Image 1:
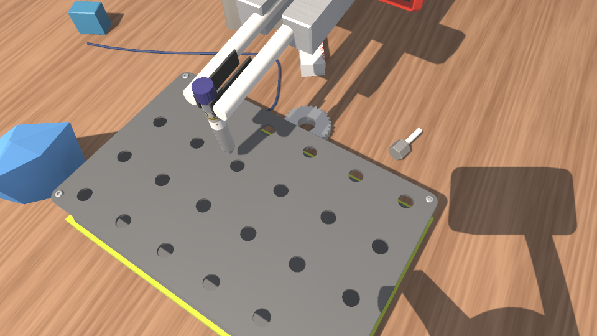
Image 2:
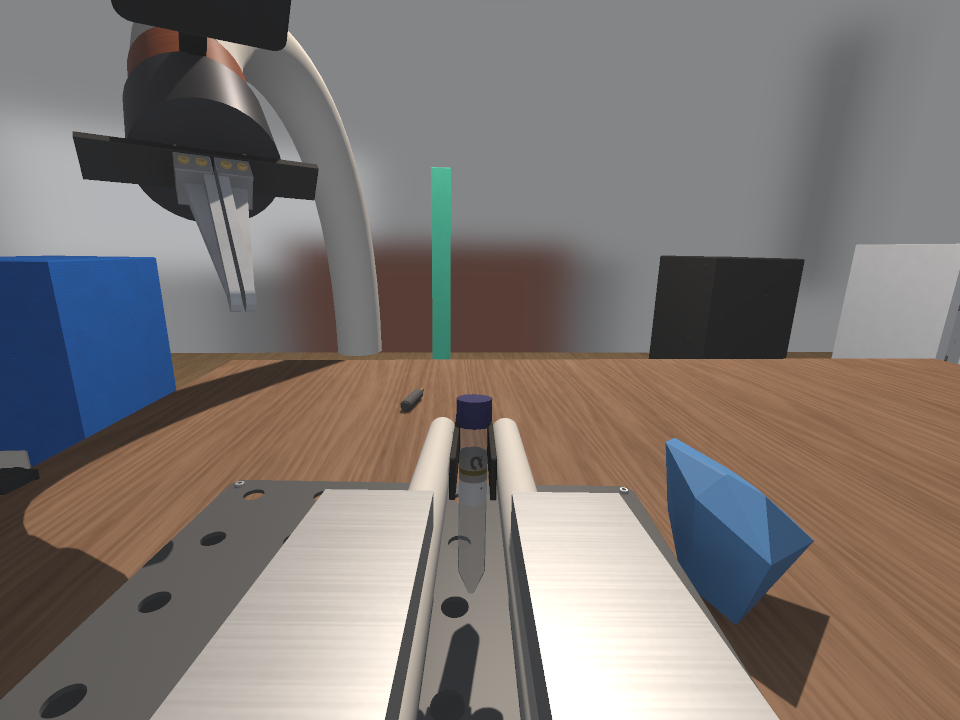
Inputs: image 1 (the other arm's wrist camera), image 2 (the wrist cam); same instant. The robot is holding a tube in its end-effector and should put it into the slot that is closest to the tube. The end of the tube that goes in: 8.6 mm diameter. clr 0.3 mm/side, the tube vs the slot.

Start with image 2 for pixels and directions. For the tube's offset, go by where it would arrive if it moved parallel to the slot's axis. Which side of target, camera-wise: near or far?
Near.
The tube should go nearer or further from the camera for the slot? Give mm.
Further, 2 mm.
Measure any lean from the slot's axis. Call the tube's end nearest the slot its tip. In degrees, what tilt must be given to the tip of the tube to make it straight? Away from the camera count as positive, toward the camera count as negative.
+5°
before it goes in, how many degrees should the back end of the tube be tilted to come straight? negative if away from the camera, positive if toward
+5°
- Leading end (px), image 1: (230, 152)
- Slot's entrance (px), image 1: (237, 165)
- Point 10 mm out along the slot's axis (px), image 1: (235, 156)
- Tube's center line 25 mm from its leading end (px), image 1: (221, 129)
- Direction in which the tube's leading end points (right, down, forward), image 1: [0.08, 0.46, 0.88]
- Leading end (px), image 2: (471, 591)
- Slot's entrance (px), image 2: (454, 606)
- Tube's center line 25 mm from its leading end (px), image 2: (472, 518)
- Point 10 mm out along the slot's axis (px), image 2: (455, 581)
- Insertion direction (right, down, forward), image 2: [-0.02, 0.97, 0.24]
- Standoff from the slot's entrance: 8 mm
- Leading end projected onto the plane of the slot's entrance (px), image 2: (470, 612)
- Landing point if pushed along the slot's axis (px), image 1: (232, 159)
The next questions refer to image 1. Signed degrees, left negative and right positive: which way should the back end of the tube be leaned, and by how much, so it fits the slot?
+4°
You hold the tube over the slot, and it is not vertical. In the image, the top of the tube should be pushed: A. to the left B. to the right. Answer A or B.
B
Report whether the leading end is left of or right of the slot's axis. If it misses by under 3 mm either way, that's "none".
none
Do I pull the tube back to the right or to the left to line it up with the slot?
right
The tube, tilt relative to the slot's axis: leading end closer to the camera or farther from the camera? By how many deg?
3° farther
